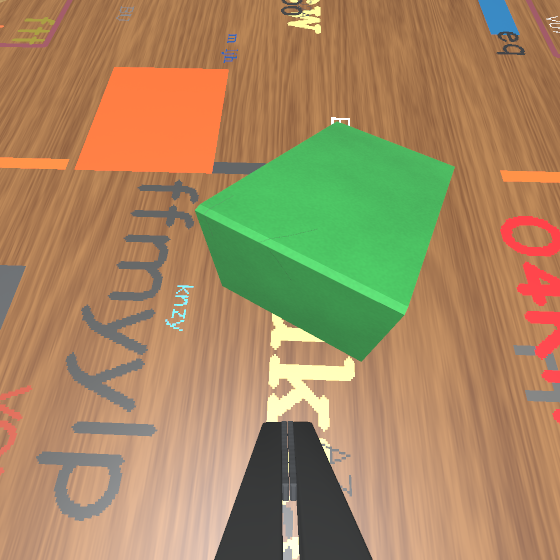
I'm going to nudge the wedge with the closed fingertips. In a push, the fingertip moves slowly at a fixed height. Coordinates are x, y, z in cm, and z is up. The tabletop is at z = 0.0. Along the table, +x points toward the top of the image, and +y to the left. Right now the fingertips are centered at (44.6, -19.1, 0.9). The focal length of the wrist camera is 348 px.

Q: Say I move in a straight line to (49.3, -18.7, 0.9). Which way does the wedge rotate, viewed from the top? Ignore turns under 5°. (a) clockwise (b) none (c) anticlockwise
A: a
